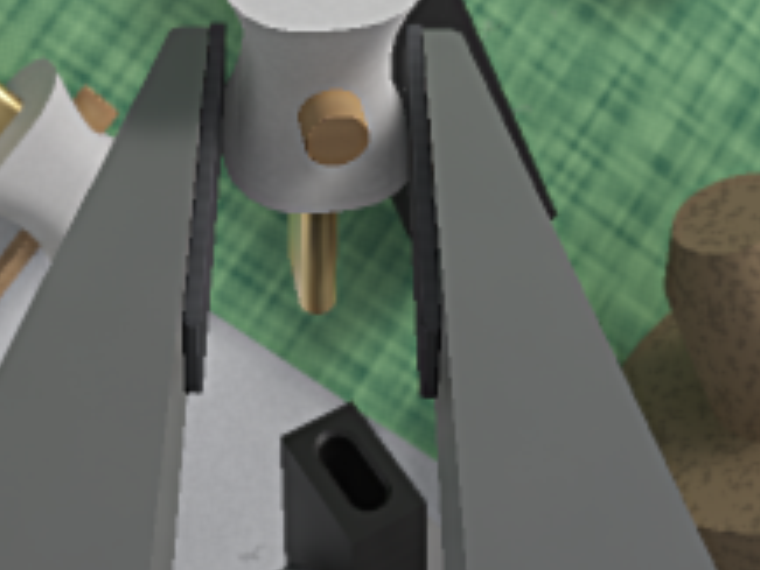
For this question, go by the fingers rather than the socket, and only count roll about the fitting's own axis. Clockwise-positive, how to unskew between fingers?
+10.8°
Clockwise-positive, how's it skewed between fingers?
-10.8°
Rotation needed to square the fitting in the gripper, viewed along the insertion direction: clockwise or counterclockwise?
Clockwise
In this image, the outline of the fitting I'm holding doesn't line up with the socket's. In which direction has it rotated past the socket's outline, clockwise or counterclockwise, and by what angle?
Clockwise, 20.2°.
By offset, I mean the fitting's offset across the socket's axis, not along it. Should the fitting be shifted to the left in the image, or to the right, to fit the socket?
It should be shifted to the right.
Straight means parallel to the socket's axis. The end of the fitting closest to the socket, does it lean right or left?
It leans left.
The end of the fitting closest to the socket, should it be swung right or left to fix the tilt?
It should be swung right.
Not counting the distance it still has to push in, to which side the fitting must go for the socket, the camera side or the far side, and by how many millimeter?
To the camera side, 2.3 mm.
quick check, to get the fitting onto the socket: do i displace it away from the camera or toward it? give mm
toward the camera, 2.3 mm
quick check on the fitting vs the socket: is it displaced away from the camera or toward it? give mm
away from the camera, 2.3 mm
